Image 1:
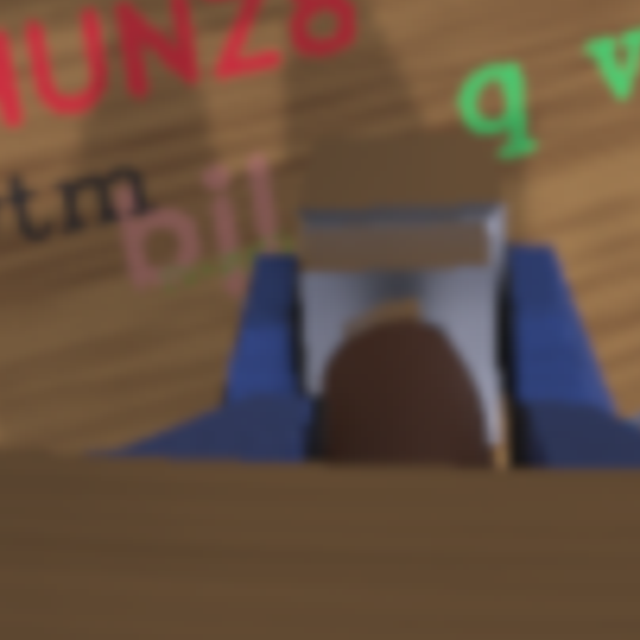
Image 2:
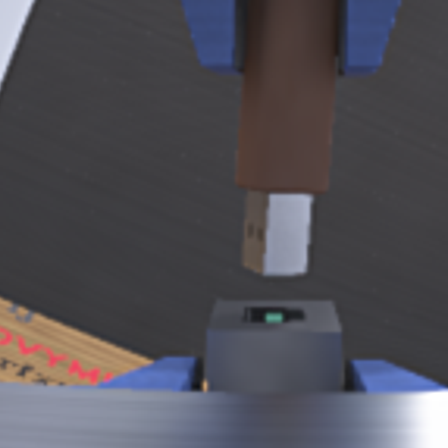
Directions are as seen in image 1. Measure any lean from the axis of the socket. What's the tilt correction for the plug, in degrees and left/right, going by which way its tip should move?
3° right

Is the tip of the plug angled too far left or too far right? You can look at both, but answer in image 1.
Too far left

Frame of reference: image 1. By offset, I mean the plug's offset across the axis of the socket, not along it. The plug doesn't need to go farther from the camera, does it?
Yes, it does.

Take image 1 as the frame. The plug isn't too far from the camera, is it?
No, it isn't.

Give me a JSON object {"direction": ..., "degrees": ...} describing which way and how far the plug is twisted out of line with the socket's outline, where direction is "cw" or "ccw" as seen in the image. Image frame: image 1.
{"direction": "ccw", "degrees": 25}
